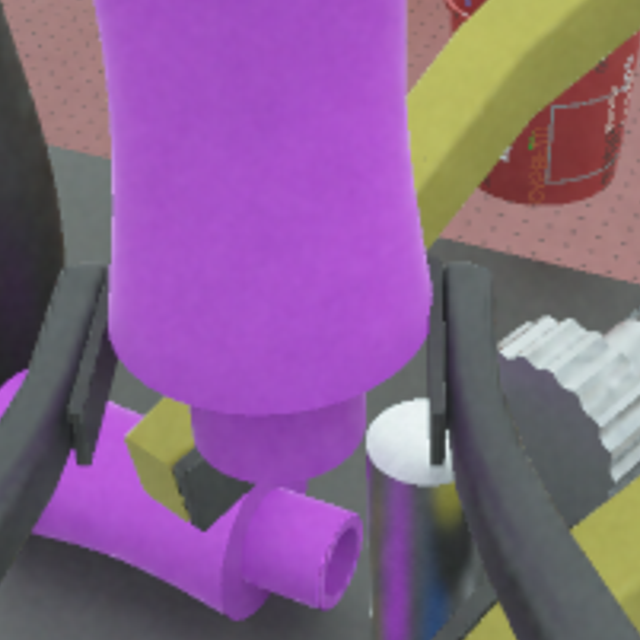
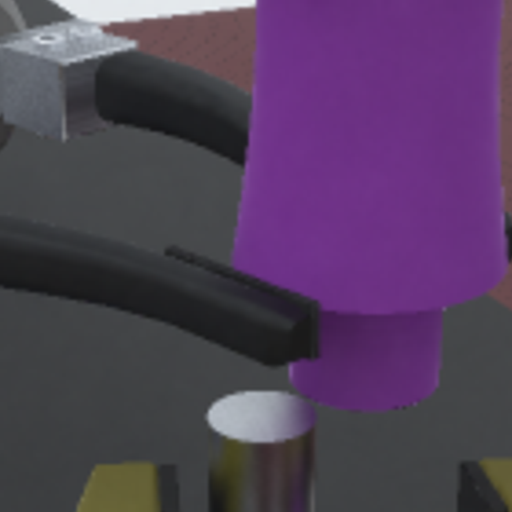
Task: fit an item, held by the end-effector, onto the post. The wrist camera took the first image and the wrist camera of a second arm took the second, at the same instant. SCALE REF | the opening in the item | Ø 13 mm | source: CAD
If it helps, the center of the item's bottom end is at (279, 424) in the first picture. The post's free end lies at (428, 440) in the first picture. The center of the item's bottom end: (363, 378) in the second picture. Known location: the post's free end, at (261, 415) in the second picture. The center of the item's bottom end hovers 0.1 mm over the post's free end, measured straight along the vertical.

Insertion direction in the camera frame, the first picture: [0.00, 0.84, 0.55]
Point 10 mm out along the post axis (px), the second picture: (261, 337)
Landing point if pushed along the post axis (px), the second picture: (363, 379)
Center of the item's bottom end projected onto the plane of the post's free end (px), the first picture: (279, 425)

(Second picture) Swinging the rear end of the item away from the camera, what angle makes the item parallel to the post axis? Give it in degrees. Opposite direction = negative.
0

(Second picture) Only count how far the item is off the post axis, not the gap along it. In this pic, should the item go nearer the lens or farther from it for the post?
Nearer

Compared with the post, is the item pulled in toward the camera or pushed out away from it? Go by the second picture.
Pushed out
